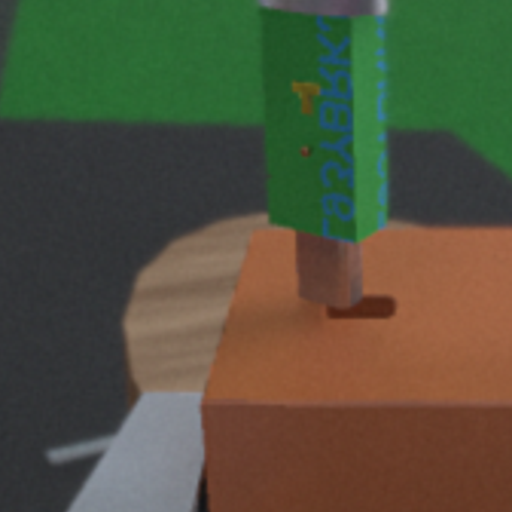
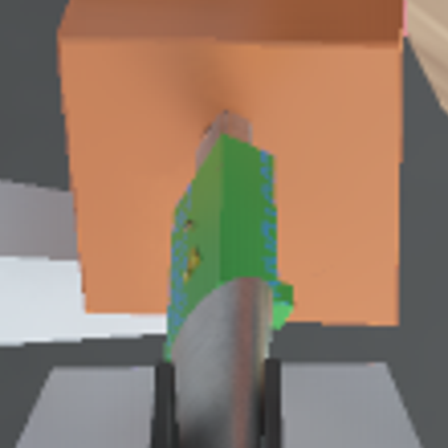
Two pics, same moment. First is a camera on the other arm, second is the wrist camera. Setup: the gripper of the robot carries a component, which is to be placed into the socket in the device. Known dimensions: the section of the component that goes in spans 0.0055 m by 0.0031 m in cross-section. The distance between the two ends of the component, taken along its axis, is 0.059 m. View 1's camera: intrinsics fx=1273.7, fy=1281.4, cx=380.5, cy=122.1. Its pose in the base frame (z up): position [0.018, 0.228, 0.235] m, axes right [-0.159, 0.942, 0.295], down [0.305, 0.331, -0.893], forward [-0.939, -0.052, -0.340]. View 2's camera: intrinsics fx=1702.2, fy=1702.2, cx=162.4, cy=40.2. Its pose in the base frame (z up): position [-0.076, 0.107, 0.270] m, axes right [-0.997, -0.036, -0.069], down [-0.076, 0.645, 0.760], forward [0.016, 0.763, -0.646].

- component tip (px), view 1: (330, 297)
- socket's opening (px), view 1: (359, 306)
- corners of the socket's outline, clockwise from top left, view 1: (326, 295), (395, 295), (394, 318), (322, 317)
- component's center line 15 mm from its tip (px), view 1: (325, 128)
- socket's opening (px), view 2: (226, 155)
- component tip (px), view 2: (223, 137)
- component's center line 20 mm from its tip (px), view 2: (221, 288)
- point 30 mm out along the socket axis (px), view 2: (185, 394)
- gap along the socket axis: 0.0010 m
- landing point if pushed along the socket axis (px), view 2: (224, 131)
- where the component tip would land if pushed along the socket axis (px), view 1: (330, 307)
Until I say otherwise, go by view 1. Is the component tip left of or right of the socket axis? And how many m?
0.0025 m left
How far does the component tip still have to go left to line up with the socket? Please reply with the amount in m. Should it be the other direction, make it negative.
-0.0025
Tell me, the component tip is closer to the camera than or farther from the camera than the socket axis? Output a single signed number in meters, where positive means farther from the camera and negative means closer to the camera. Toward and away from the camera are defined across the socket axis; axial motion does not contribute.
0.0002
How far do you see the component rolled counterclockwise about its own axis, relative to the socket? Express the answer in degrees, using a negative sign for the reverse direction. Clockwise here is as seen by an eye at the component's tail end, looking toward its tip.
-29.5
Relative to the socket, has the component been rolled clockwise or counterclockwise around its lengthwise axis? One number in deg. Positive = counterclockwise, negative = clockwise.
-29.5
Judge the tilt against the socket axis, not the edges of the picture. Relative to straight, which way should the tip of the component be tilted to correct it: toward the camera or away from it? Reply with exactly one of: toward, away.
away
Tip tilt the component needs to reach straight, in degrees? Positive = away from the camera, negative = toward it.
+5.3°
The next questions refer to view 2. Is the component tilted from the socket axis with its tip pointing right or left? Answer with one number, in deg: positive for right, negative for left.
-5.3
